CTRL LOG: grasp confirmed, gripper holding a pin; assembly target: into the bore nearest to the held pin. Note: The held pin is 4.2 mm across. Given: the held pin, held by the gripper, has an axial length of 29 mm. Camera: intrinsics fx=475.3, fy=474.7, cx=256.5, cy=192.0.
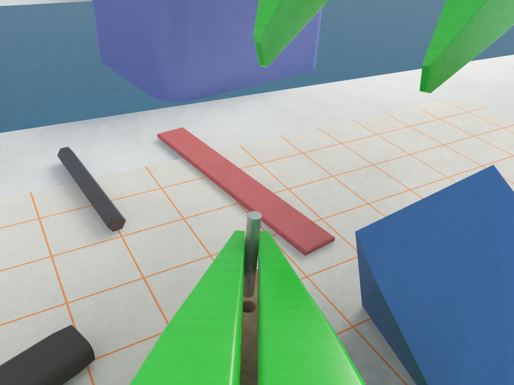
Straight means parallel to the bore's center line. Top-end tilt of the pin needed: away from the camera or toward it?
The top end needs tilting 2° toward the camera.
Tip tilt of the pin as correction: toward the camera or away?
As correction, the tip should be tilted 2° away from the camera.
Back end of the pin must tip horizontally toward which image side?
Left
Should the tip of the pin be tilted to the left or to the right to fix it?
The tip should be tilted to the right.
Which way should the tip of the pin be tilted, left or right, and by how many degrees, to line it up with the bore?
Right, 2 degrees
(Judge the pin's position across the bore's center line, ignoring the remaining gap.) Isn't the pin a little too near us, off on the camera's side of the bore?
No
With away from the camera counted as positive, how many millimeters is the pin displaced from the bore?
1.3 mm
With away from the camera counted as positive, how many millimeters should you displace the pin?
-1.3 mm
